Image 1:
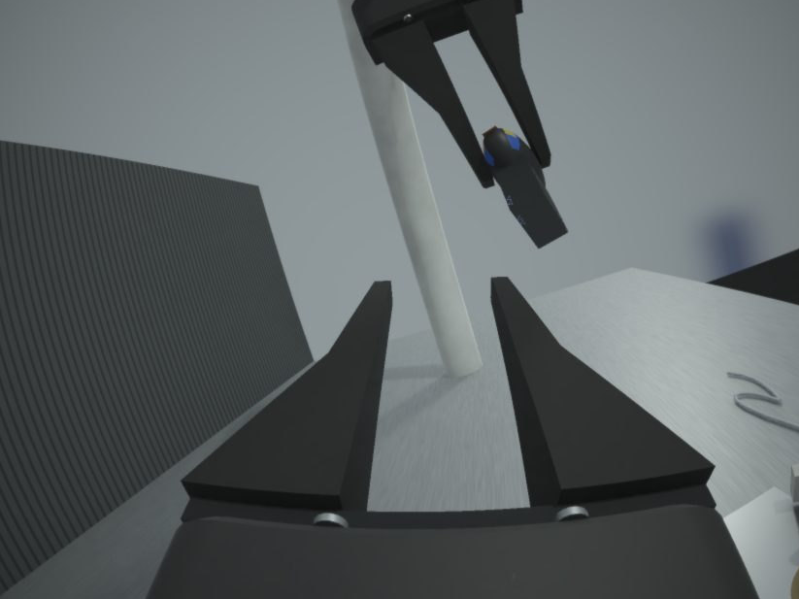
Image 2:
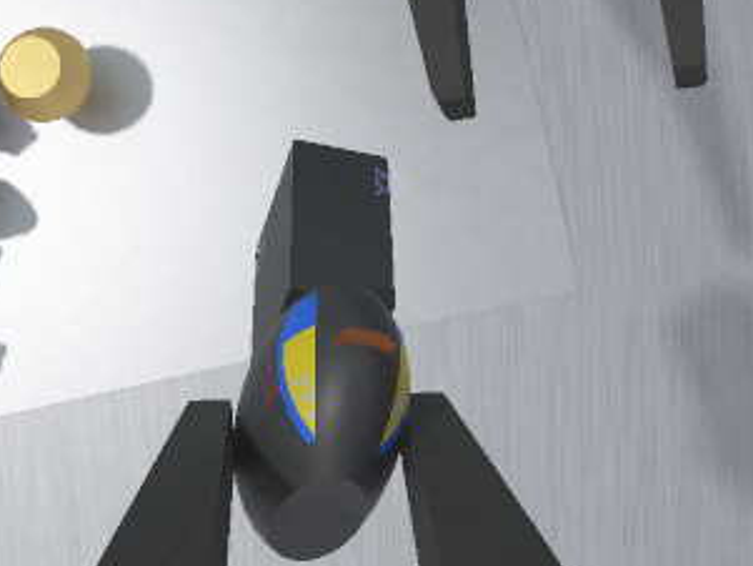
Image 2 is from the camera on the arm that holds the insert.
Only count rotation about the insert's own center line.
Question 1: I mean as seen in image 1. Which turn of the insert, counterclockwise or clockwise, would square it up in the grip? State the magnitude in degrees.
Clockwise, 16 degrees
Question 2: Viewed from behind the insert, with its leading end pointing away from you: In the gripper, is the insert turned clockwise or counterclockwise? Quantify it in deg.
Clockwise, 16 degrees
